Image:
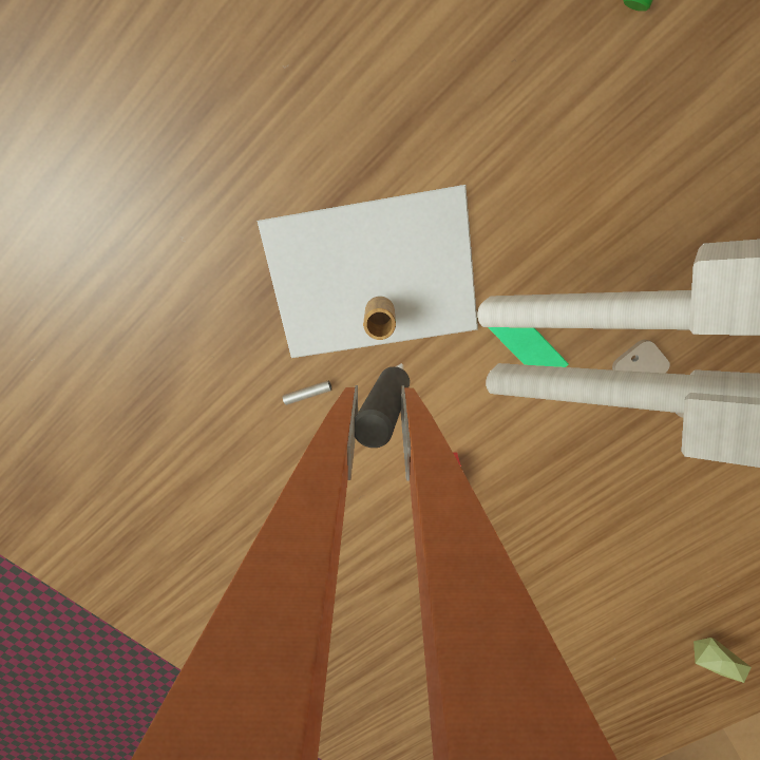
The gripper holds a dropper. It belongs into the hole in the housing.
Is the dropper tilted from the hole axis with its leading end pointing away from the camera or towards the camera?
away
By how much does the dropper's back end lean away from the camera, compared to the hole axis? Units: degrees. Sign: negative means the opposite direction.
-6
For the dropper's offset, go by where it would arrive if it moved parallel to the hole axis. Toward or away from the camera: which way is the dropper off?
Away from the camera
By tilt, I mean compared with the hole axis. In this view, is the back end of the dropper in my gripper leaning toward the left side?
Yes
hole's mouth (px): (379, 324)
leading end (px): (401, 365)
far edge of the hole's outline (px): (380, 336)
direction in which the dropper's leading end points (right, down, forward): [0.16, -0.29, 0.94]
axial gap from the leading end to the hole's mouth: 41 mm
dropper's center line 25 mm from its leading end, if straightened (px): (404, 391)
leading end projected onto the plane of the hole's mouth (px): (398, 335)
